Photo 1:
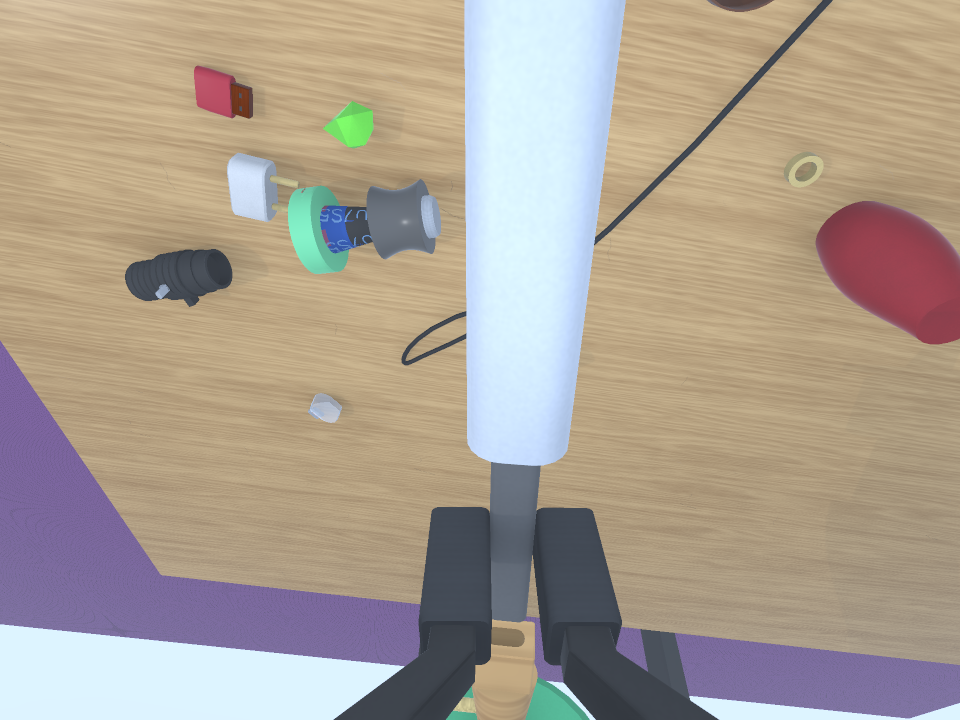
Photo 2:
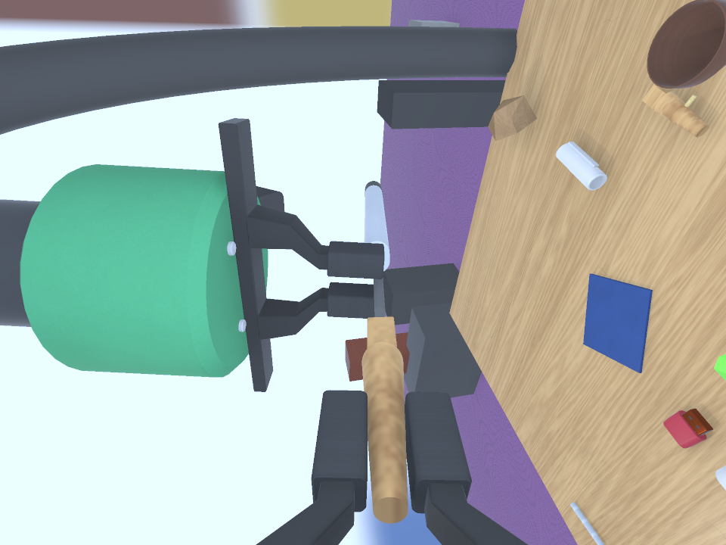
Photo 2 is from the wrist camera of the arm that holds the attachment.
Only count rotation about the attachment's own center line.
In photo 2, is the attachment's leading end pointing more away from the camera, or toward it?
away
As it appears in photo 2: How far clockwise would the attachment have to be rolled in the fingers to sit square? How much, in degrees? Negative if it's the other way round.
3.9
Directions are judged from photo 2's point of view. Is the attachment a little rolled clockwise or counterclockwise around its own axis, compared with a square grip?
counterclockwise
